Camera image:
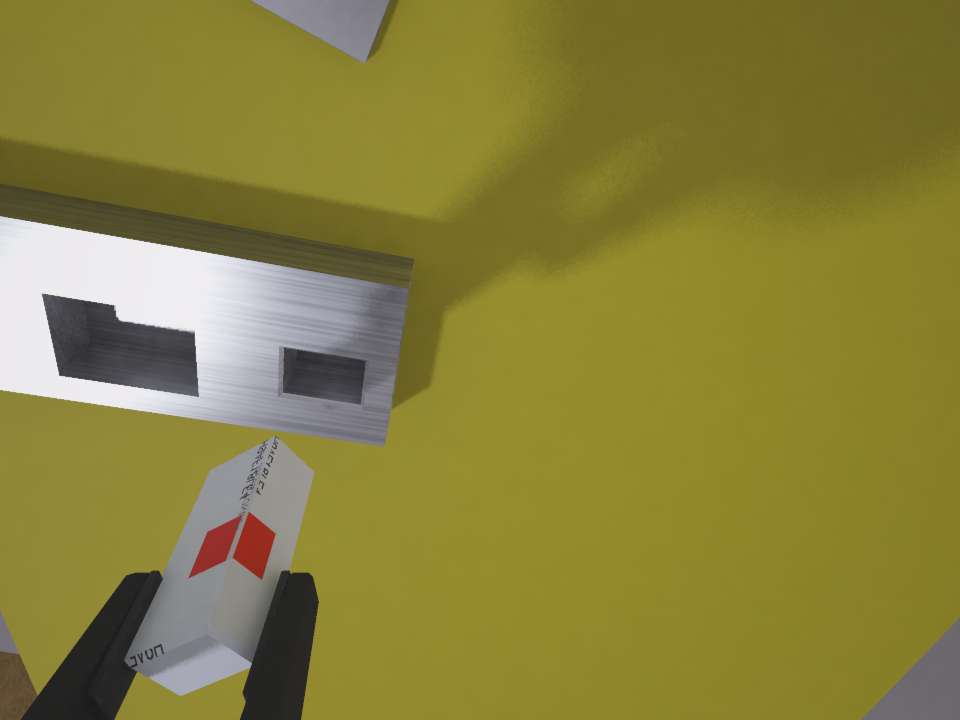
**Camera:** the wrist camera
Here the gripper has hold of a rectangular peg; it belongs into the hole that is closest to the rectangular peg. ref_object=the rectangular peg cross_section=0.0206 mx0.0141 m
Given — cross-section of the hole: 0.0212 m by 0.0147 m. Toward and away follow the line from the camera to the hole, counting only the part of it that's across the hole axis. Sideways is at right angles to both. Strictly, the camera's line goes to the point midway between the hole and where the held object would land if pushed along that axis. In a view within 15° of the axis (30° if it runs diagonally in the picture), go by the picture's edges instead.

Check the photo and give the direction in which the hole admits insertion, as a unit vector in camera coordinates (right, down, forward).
[0.00, -0.55, 0.84]
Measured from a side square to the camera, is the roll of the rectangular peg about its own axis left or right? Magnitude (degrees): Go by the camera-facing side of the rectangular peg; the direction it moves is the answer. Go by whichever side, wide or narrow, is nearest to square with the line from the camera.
Right, 35°
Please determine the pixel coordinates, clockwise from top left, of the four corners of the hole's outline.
x=283, y=349, x=365, y=363, x=360, y=406, x=281, y=394
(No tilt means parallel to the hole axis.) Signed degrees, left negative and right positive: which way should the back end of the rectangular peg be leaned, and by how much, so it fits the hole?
-2°
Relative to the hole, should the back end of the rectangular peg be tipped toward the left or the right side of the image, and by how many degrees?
Toward the left side, 2 degrees
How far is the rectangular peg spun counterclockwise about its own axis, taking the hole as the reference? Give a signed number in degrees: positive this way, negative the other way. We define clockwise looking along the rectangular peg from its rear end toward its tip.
+42
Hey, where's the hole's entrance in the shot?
x=322, y=379
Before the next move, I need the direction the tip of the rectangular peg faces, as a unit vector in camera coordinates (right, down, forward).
[-0.04, -0.56, 0.83]
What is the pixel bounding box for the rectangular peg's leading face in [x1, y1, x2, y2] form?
[218, 437, 308, 496]
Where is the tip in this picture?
x=263, y=468
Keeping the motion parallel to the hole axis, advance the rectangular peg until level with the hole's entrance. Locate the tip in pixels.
x=287, y=411
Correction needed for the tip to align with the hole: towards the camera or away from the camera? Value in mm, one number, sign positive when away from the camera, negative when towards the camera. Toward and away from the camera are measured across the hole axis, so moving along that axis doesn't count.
-14.7
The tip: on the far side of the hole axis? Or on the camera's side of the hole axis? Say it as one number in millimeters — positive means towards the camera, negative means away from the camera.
-14.7
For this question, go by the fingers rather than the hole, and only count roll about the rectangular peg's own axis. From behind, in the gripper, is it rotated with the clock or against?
against
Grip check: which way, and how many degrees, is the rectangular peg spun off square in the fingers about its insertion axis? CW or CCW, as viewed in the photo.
CCW 31°
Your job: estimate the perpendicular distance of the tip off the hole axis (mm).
15.7 mm
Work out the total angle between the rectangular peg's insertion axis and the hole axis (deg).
2°
